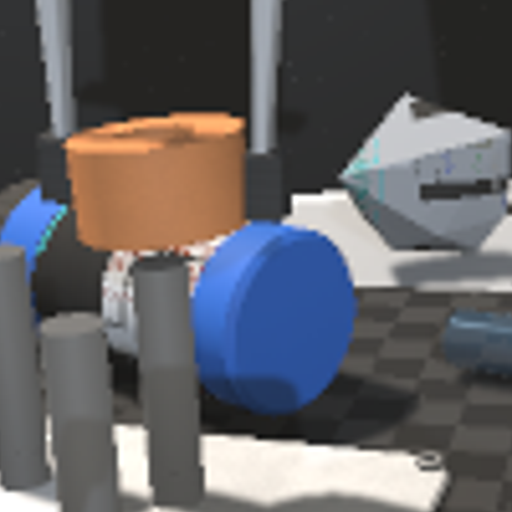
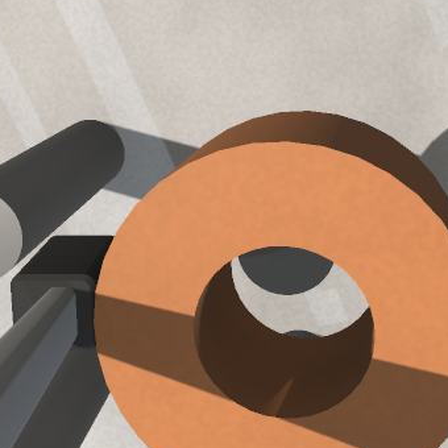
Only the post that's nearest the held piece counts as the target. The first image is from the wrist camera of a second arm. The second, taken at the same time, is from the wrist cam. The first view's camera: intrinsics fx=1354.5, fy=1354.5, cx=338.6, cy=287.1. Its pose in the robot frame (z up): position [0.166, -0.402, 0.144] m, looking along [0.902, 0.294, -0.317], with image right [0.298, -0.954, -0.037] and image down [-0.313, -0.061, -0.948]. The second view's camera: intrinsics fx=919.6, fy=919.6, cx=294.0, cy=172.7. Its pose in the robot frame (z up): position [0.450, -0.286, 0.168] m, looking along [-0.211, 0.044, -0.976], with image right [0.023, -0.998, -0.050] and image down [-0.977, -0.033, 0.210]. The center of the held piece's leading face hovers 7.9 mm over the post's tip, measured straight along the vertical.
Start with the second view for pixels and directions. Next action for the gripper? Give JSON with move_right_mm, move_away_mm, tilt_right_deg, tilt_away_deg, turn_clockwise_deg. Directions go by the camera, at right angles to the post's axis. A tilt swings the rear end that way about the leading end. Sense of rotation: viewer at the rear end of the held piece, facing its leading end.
{"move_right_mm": -2.6, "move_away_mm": 0.4, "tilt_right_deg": 3, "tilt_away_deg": 0, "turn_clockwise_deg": 0}
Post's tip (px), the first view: [159, 262]
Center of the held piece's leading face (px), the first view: [167, 226]
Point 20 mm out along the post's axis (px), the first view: [151, 170]
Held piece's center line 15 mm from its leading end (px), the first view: [157, 157]
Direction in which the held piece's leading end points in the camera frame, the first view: [0.09, 0.95, 0.30]
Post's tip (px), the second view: [286, 247]
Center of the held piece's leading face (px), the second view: [304, 268]
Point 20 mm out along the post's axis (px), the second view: [274, 304]
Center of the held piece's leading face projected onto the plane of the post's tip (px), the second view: [307, 248]
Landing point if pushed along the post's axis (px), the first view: [170, 262]

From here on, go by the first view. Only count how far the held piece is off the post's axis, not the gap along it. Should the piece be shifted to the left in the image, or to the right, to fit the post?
It should be shifted to the left.

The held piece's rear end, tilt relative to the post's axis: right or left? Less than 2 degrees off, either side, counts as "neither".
Left

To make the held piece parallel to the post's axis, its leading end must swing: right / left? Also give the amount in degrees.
3 degrees left

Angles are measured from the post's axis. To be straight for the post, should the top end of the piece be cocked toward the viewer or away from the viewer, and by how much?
Toward the viewer, 2°

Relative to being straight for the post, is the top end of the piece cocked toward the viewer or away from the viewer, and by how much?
Away from the viewer, 2°
